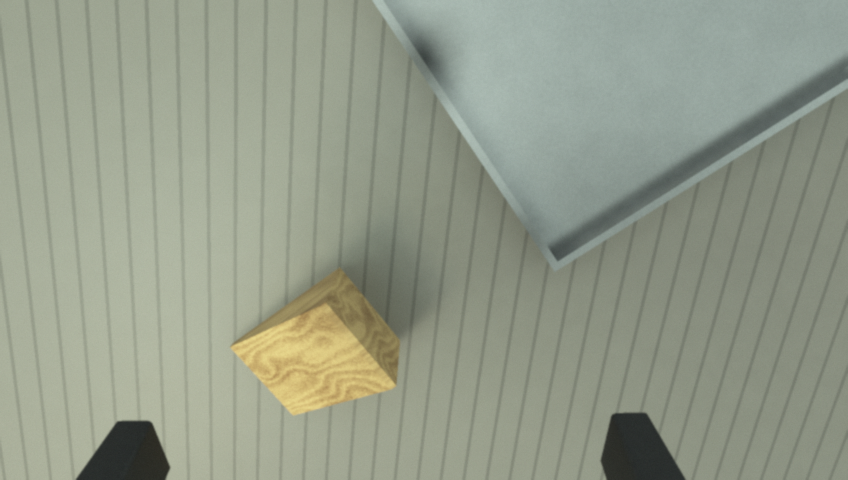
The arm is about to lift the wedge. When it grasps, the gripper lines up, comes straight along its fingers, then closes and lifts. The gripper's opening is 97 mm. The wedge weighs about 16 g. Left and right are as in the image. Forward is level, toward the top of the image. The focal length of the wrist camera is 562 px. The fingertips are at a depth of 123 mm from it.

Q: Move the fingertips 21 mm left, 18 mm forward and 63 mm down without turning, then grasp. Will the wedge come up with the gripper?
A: No.
